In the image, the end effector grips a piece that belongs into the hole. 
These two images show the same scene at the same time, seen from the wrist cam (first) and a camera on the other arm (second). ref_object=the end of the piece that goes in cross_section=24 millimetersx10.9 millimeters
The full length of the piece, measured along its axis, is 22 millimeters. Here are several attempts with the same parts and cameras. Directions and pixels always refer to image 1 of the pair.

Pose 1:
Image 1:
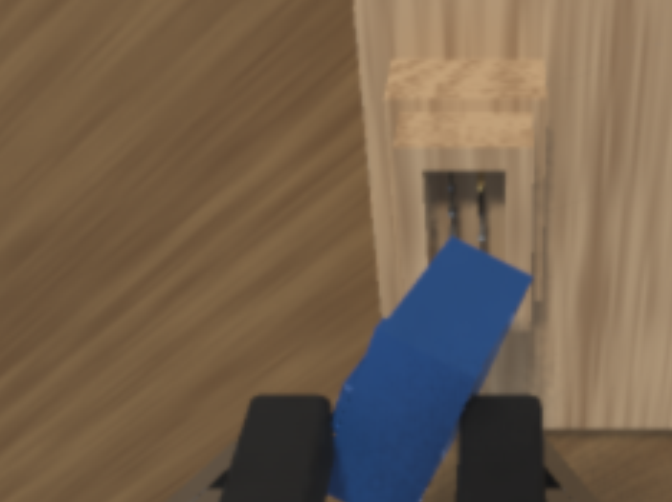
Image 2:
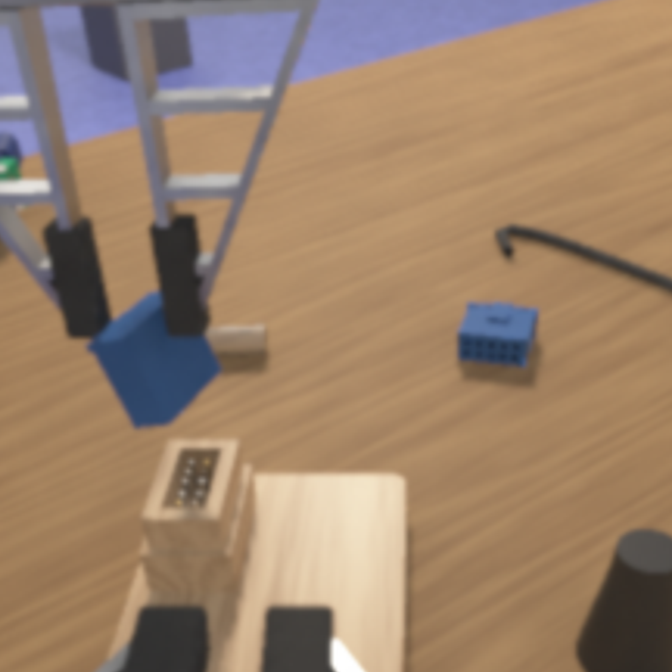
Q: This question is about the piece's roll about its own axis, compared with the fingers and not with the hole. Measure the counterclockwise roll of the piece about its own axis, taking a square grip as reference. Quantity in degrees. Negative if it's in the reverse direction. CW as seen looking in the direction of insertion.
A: -21
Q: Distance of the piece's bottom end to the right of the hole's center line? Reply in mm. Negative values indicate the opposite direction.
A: 0
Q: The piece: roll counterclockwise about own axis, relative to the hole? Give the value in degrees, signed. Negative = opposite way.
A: -20
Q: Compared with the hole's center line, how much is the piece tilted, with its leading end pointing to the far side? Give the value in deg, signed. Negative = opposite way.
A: 5
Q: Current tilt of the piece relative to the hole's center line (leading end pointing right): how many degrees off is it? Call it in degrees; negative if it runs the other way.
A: 18
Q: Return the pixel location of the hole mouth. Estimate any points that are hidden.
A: [466, 245]
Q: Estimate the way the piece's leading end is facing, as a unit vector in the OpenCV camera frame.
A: [0.31, -0.49, 0.81]

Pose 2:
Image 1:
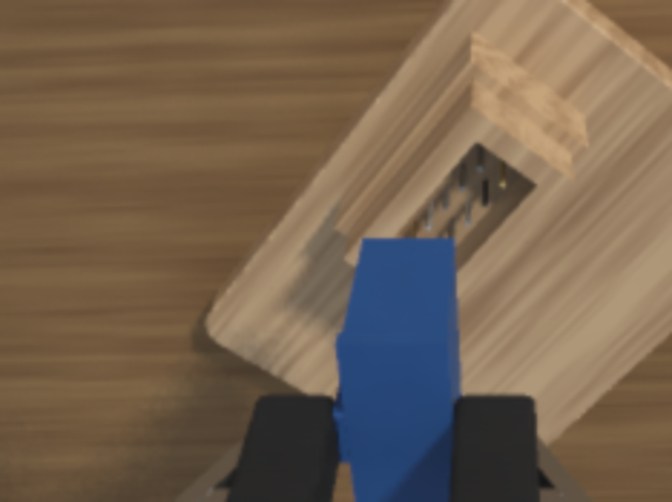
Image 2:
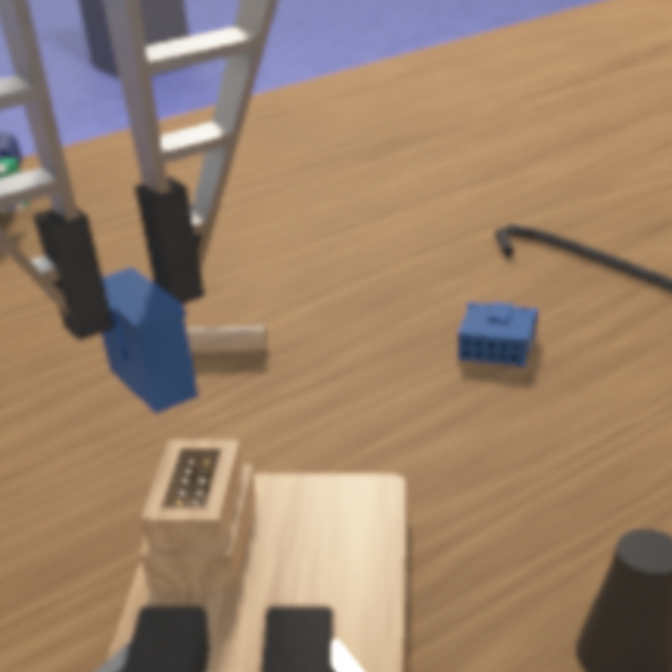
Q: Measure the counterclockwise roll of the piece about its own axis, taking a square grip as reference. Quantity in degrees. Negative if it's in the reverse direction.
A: 1
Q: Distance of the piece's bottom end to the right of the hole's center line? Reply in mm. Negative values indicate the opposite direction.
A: -4
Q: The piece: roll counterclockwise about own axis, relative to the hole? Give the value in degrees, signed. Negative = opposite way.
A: 39
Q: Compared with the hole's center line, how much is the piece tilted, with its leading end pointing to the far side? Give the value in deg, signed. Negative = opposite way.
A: 0
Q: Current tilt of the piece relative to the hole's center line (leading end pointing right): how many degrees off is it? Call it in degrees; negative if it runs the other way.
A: 0
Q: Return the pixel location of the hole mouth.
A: [456, 221]
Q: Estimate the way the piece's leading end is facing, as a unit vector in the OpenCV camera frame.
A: [0.00, -0.55, 0.83]
